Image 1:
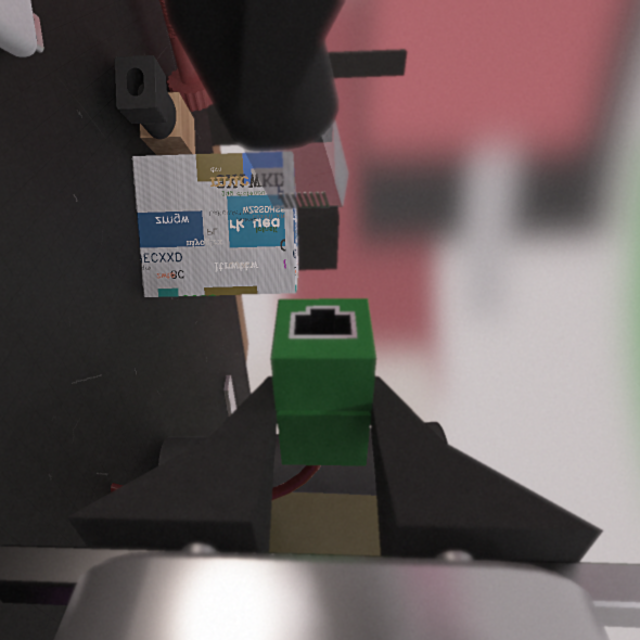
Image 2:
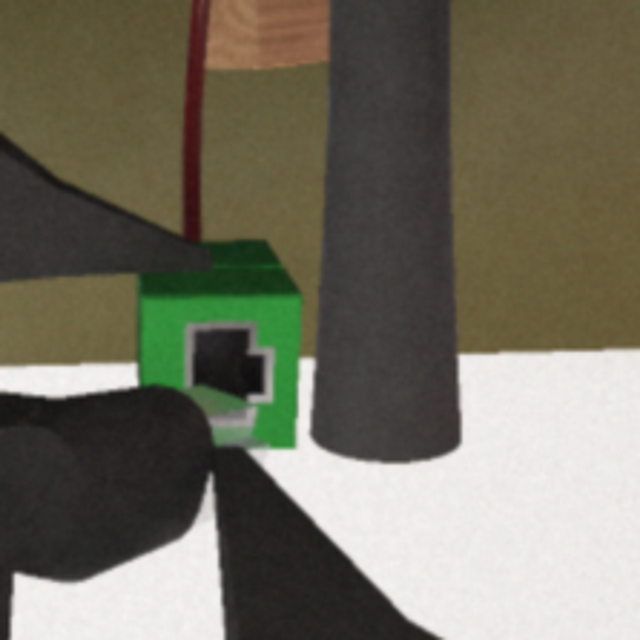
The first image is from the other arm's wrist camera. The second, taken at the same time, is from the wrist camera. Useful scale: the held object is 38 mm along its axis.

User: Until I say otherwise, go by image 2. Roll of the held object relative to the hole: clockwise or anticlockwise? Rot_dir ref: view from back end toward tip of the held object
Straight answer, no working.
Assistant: clockwise
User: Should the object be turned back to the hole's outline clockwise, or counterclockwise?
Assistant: counterclockwise
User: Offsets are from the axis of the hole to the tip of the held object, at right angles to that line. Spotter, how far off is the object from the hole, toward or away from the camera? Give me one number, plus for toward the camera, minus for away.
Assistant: +2.5 mm
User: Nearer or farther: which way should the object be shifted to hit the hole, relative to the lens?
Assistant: Farther
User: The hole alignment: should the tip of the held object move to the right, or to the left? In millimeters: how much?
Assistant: right, 2.7 mm
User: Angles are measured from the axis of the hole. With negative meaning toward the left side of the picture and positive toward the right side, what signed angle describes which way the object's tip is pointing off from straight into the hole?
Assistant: +22°
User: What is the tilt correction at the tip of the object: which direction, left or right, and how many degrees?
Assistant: Left, 22°
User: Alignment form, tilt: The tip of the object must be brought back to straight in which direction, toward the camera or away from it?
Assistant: The tip must be brought back 21° toward the camera.
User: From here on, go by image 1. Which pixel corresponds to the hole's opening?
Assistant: (322, 324)
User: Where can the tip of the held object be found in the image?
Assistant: (311, 192)
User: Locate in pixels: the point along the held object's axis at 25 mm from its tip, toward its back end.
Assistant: (257, 49)
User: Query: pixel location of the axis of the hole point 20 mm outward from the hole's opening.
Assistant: (322, 240)
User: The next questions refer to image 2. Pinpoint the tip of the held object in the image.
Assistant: (215, 448)
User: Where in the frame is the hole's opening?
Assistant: (220, 374)
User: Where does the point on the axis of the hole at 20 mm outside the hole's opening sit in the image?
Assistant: (236, 428)
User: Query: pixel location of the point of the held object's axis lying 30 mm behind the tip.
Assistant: (75, 487)
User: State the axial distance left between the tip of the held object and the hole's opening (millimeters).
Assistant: 30.5 mm
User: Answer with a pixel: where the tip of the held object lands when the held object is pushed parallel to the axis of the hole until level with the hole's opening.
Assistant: (195, 361)
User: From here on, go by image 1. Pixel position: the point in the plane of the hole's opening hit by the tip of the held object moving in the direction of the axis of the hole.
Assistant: (314, 334)
